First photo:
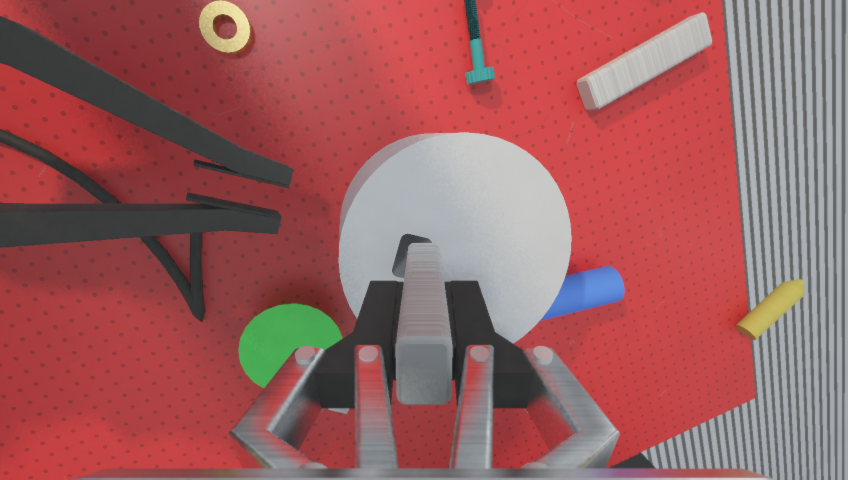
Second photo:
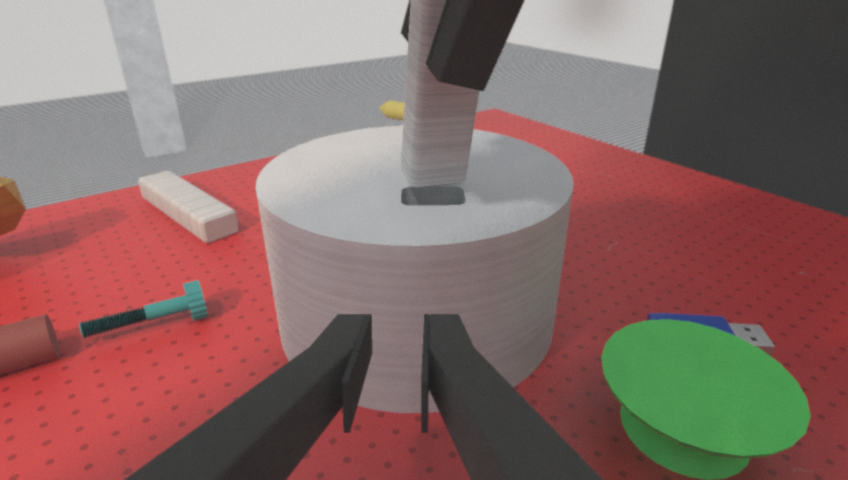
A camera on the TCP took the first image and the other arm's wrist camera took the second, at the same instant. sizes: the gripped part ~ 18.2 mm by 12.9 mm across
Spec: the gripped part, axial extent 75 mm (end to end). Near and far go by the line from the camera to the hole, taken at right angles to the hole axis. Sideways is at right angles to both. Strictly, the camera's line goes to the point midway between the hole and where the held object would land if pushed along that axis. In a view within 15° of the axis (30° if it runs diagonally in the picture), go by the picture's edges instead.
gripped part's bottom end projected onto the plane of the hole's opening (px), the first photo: [421, 260]
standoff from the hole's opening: 4.5 mm
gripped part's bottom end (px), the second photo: [432, 176]
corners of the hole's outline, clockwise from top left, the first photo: [402, 232], [434, 239], [421, 281], [390, 275]
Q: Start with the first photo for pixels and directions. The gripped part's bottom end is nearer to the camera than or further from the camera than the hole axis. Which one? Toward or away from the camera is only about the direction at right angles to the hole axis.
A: further
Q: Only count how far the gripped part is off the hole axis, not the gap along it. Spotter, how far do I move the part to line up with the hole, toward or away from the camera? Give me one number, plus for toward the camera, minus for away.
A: +3.2 mm
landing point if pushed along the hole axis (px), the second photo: [432, 189]
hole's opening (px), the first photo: [412, 257]
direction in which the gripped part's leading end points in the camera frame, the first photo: [0.00, -0.28, 0.96]
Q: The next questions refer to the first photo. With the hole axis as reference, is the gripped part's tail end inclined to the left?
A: yes
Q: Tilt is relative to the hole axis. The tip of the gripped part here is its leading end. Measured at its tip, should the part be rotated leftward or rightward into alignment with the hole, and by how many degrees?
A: Leftward, 10.5°
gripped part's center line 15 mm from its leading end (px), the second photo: [437, 132]
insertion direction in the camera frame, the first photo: [-0.20, -0.25, 0.95]
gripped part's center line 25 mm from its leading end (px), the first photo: [424, 287]
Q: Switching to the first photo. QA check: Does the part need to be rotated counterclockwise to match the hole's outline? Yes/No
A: No
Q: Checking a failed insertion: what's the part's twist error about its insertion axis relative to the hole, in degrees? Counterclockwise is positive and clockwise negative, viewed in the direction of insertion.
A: 16.4°
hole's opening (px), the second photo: [432, 195]
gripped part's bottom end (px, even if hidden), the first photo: [424, 263]
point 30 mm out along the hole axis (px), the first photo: [426, 283]
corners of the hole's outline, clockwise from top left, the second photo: [401, 187], [462, 186], [466, 205], [400, 205]
